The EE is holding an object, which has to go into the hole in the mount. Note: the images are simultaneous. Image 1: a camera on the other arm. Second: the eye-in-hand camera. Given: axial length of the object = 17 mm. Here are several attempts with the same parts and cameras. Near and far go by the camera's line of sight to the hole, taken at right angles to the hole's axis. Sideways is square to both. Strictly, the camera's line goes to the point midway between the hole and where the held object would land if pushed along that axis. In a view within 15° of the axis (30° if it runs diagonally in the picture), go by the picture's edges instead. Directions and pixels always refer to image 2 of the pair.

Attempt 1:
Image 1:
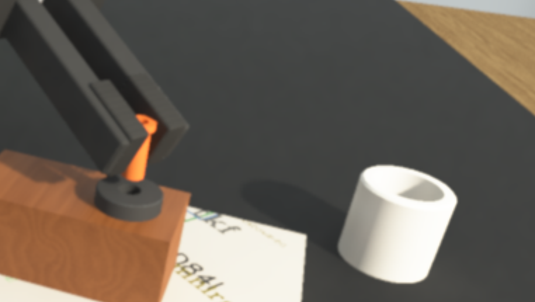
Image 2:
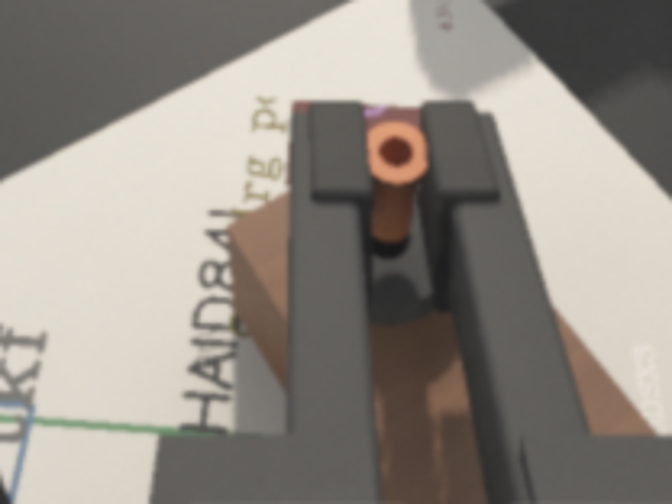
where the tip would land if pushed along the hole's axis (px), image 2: (387, 236)

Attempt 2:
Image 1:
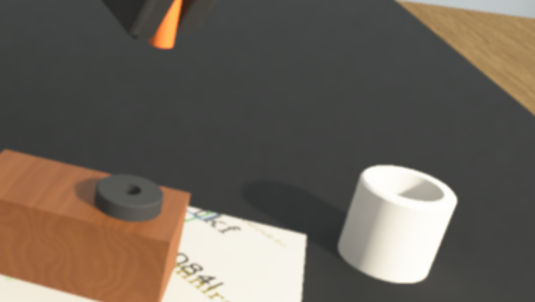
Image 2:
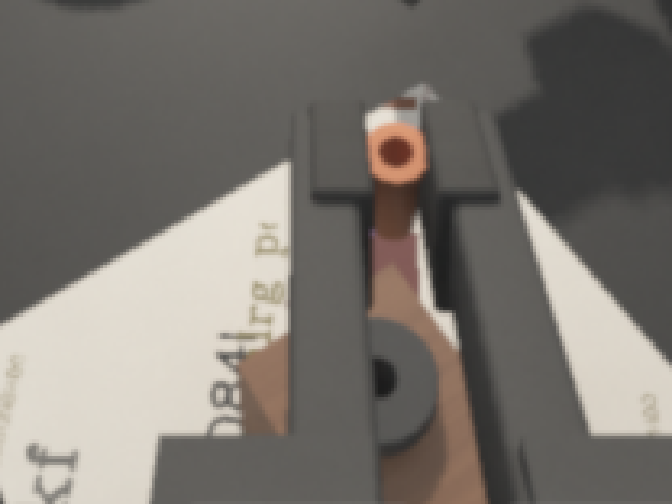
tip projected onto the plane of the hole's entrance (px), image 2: (377, 359)

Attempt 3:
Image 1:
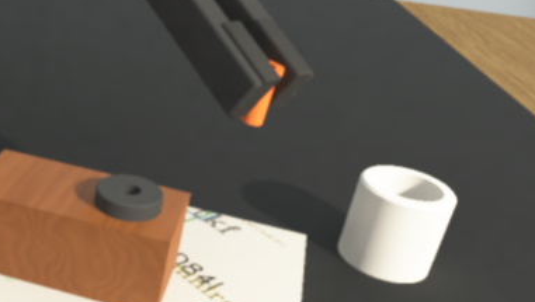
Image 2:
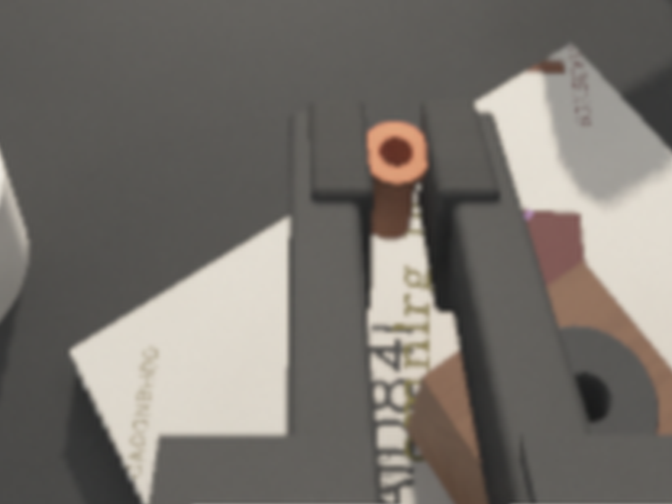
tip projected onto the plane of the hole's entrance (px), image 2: (377, 285)
